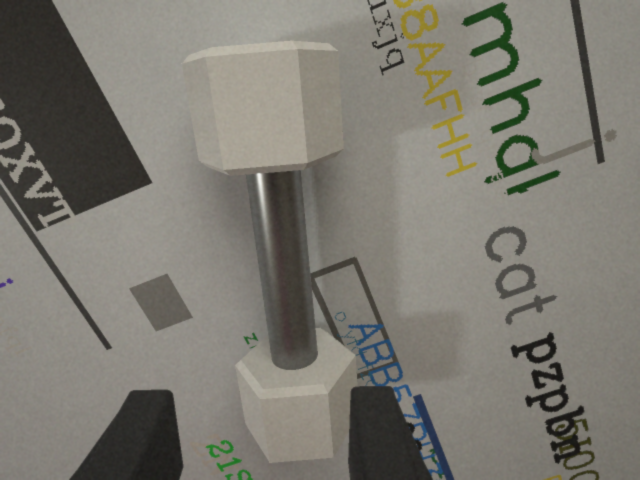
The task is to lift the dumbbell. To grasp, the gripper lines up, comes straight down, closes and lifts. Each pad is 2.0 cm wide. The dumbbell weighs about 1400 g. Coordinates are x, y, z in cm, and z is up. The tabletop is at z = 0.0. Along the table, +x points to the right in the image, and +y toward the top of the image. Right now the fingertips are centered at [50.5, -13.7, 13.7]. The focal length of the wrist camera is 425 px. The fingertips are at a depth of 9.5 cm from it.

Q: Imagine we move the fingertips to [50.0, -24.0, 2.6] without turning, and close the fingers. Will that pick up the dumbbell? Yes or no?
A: No
